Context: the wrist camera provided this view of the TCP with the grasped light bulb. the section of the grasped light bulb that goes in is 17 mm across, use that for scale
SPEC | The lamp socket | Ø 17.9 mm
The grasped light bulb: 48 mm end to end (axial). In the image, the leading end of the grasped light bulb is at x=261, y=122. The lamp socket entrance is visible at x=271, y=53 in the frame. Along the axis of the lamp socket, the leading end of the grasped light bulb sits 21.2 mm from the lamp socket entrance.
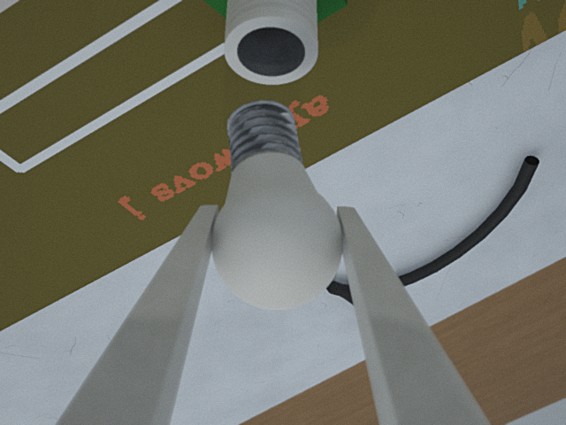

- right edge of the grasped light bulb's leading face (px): x=291, y=120
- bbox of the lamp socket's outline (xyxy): [237, 27, 305, 76]
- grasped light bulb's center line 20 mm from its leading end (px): x=269, y=187
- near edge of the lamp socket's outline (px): x=272, y=27
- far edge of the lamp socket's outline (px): x=270, y=76
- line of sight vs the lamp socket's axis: 46°
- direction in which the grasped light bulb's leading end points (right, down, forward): [-0.12, -0.82, 0.56]
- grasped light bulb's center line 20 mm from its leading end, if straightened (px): x=258, y=193
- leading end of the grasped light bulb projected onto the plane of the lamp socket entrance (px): x=263, y=57
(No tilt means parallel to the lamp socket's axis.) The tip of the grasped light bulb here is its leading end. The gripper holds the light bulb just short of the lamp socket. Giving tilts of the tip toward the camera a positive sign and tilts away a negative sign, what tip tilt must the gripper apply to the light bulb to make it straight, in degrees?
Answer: +7°
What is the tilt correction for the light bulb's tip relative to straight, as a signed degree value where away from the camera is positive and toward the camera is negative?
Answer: -7°
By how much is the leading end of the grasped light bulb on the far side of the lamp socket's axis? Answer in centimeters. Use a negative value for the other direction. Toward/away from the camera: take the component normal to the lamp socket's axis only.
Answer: 0.17
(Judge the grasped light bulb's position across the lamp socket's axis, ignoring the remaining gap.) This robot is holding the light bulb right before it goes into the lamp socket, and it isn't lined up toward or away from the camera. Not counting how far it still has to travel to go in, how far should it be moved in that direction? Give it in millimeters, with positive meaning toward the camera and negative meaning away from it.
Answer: +1.7 mm
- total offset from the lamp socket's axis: 0.27 cm
